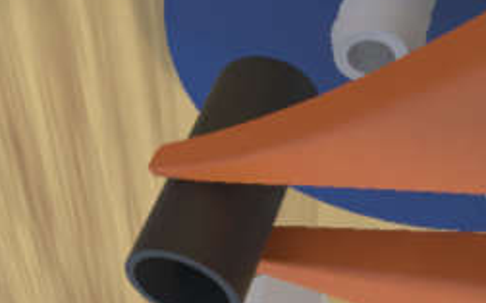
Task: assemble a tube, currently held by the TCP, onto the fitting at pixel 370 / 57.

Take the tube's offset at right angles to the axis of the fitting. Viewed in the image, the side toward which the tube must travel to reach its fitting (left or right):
Right

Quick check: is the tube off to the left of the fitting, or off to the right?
It's off to the left.

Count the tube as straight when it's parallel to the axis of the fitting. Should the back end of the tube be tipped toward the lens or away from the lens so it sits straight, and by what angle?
Toward the lens, 5°

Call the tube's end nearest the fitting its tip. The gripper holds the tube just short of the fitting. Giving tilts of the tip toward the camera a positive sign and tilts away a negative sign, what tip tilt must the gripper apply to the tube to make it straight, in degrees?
-5°

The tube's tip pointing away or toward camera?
toward

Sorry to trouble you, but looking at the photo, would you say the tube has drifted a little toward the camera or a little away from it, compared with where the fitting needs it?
away

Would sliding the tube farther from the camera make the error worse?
Yes
